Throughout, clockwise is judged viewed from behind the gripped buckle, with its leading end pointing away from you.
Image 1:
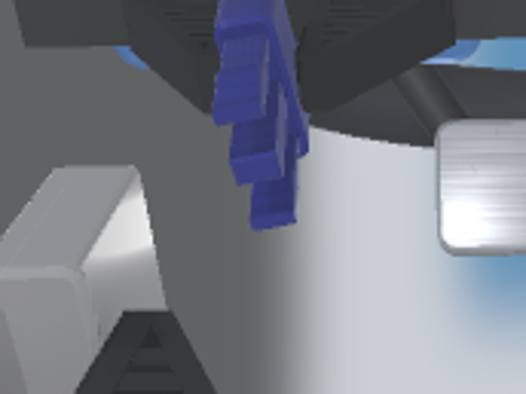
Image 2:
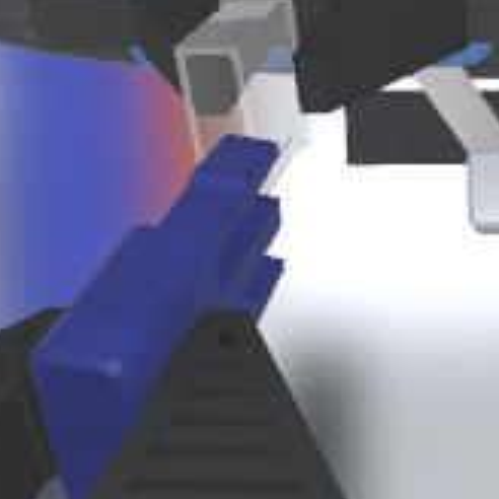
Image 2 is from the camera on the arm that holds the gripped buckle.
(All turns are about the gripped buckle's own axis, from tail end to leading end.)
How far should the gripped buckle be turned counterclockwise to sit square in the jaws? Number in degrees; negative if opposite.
8
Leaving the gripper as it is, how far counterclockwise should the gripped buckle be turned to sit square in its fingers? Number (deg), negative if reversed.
8
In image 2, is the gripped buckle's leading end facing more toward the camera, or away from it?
Away
